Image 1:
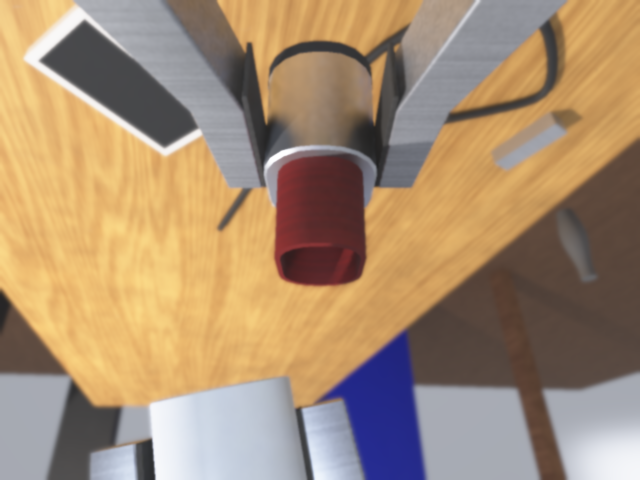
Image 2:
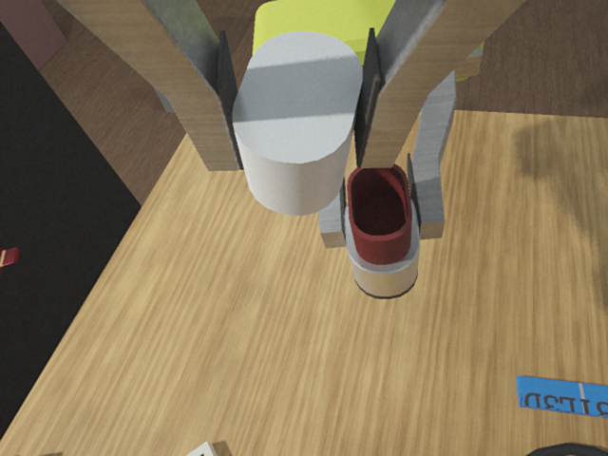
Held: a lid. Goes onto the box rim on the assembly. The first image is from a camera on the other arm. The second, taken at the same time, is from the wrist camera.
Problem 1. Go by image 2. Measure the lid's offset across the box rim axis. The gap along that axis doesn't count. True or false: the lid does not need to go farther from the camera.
True
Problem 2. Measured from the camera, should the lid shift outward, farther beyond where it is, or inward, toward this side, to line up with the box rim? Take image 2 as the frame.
Inward
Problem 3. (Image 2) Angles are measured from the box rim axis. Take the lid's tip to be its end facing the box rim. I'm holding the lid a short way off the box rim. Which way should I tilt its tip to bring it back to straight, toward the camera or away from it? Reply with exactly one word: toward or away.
toward
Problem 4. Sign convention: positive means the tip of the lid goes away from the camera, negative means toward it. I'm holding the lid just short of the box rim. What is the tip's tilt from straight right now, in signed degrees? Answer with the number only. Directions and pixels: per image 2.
6
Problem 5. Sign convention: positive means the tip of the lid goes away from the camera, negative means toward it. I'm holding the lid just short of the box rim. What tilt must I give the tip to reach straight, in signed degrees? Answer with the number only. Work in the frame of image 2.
-6
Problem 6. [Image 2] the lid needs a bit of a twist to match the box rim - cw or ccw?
ccw
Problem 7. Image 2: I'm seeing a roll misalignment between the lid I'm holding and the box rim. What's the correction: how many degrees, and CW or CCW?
15° CCW
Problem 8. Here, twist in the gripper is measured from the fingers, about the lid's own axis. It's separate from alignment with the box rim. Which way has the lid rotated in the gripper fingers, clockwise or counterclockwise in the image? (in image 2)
Clockwise
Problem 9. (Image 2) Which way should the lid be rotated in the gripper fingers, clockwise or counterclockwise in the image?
Counterclockwise
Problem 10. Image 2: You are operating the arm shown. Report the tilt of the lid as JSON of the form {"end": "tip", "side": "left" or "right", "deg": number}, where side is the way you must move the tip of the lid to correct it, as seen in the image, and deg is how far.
{"end": "tip", "side": "right", "deg": 10}
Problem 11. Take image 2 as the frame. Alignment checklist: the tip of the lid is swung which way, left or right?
left
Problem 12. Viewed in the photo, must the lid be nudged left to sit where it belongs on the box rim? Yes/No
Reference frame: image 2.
No
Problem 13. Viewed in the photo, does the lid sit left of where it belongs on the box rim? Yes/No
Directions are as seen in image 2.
Yes
